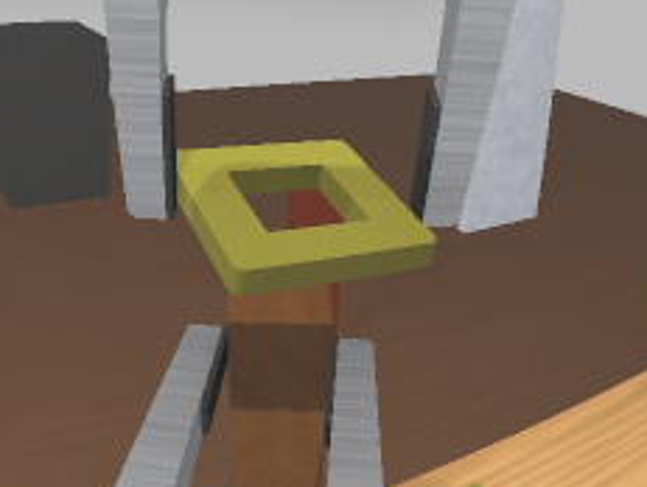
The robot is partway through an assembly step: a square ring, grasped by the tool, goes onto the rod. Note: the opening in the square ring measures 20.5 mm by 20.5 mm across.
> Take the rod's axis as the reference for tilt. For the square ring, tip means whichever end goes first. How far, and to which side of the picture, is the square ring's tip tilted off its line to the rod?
6° to the left

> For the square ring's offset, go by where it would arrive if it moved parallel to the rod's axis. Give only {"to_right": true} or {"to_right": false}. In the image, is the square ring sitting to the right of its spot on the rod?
{"to_right": true}

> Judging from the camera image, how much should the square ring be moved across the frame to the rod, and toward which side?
1.9 mm toward the left

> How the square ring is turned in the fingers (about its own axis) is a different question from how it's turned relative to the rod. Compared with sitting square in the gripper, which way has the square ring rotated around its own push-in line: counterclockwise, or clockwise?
It has rotated counterclockwise, by 23 degrees.

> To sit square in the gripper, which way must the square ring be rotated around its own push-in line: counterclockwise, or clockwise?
It must be rotated clockwise, by 23 degrees.

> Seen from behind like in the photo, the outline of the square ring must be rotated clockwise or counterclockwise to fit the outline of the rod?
clockwise
